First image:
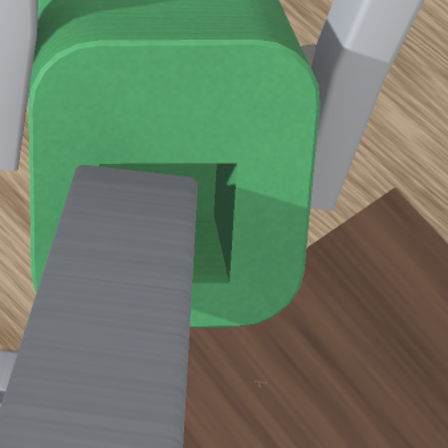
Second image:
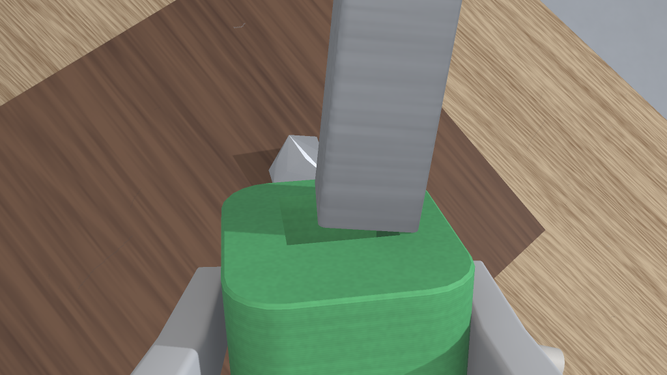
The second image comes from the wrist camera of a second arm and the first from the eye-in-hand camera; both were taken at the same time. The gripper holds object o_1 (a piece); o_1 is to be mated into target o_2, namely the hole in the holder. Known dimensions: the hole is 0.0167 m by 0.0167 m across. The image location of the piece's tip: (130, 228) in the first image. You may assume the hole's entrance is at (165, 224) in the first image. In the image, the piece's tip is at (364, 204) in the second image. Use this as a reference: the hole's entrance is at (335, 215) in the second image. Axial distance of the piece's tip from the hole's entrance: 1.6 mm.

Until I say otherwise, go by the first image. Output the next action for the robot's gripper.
Tilt the piece's back end 6° right and 6° away from the camera, pivoting on its tip. Roll it 5° counterclockwise, as seen from its back end. Shift the piece 4.4 mm right and 1.0 mm away from the camera. Then push it straight in.
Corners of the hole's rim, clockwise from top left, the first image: (99, 163), (237, 162), (229, 283), (97, 284)
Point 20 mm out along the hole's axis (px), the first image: (178, 304)
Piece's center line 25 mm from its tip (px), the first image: (115, 311)
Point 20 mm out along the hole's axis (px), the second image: (332, 91)
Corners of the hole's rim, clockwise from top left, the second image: (278, 197), (376, 189), (400, 235), (286, 245)
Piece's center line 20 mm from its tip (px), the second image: (381, 83)
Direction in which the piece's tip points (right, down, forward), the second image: [-0.10, 0.87, 0.47]
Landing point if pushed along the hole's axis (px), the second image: (364, 213)
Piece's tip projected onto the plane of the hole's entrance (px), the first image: (129, 222)
